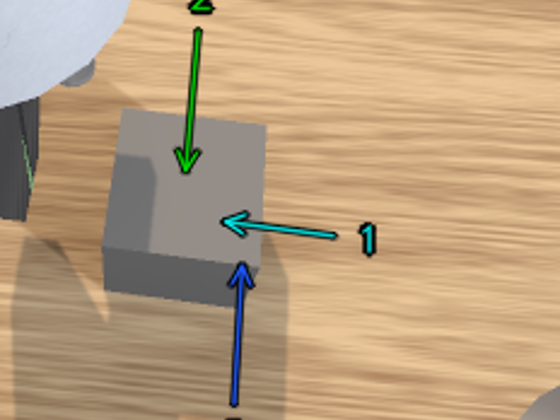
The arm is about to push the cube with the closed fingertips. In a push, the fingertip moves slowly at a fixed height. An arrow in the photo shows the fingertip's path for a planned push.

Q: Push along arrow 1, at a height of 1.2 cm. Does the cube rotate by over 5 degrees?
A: No
